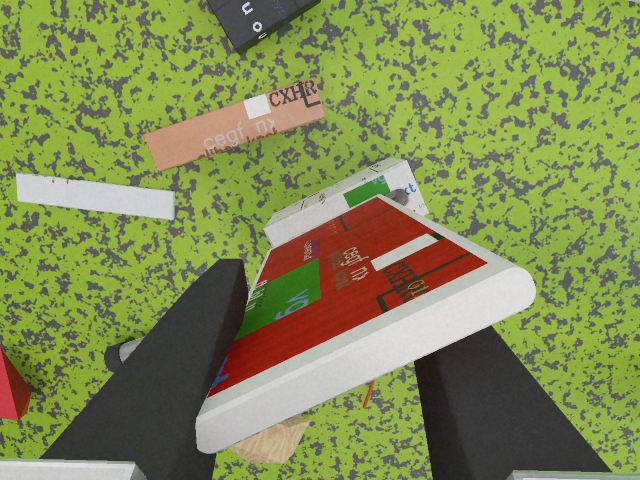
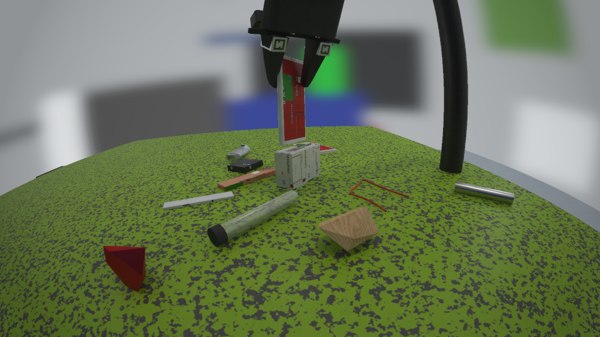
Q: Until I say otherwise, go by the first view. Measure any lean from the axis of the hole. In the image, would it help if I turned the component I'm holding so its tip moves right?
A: Yes

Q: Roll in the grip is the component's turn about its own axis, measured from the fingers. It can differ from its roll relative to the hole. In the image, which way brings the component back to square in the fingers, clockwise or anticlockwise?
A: clockwise

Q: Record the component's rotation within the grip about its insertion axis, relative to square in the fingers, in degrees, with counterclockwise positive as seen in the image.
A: +28°

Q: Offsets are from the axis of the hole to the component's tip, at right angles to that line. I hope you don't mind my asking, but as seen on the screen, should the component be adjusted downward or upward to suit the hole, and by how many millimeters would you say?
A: Upward, 1 mm

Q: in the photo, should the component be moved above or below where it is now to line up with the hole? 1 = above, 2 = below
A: 1

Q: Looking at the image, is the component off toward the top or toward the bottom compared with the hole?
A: It's off toward the bottom of the image.

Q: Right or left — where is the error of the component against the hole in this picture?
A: Left

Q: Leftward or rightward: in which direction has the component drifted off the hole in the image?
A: Leftward
